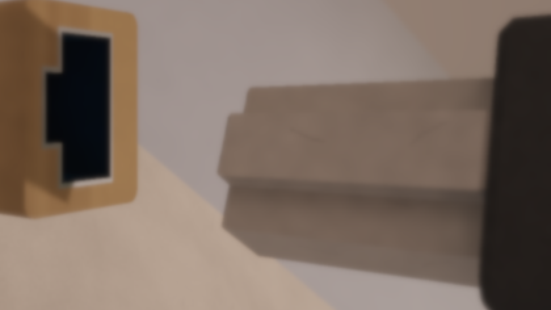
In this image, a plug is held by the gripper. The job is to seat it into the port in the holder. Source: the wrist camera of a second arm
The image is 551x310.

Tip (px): (250, 171)
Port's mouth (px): (86, 107)
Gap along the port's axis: 11 mm
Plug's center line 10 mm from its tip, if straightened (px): (408, 182)
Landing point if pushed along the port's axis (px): (127, 163)

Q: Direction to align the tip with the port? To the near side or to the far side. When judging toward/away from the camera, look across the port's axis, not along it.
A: Near side

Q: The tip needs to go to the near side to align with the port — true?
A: Yes

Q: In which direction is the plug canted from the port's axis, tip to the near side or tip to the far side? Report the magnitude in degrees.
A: Far side, 2 deg

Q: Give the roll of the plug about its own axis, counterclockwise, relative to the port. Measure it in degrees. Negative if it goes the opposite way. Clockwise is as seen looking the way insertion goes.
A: -26

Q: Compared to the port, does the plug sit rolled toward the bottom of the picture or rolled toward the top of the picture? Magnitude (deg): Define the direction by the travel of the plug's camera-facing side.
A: Up, 26 deg
